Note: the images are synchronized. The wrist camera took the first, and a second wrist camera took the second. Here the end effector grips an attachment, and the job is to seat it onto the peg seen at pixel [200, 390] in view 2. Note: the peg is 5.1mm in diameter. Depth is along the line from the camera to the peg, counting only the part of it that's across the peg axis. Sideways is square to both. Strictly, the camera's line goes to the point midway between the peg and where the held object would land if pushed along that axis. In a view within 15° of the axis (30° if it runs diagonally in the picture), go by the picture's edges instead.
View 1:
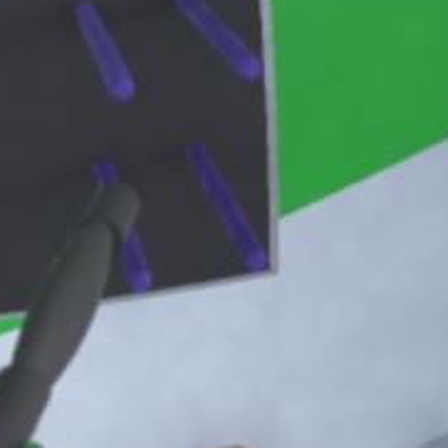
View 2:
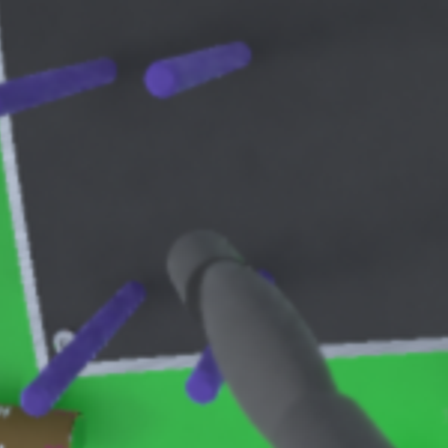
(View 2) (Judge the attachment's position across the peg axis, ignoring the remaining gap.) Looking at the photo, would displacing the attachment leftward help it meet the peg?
Yes
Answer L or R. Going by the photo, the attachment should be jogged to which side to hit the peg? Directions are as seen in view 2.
L
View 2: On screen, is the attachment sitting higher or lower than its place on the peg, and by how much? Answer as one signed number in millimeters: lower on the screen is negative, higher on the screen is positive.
+20.9 mm
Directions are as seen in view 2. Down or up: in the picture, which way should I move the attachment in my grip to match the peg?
down
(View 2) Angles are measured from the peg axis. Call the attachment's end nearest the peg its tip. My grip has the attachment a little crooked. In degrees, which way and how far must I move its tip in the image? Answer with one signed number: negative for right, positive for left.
-20.7°
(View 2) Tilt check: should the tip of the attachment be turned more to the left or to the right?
right
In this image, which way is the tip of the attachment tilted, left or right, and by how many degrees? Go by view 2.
Left, 20.7 degrees
